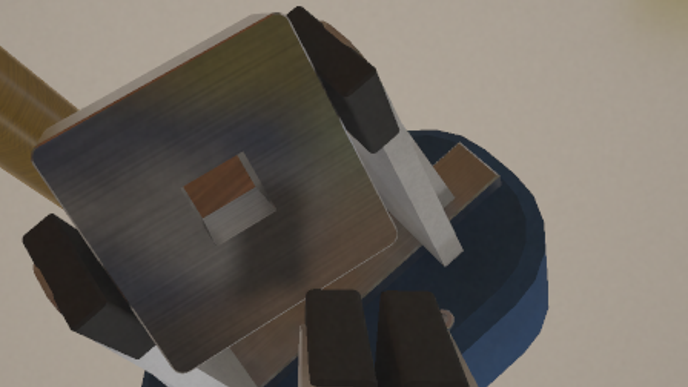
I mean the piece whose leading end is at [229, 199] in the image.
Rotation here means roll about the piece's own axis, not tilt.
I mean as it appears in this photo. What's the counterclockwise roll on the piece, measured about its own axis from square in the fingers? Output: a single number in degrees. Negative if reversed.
-10
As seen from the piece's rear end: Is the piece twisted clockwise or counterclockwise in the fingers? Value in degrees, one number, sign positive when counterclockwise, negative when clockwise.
10
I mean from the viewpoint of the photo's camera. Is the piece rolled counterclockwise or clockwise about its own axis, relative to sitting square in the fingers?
clockwise
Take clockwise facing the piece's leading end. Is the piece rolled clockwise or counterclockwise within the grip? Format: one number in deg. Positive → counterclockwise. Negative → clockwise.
-10
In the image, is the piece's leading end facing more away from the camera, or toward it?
toward
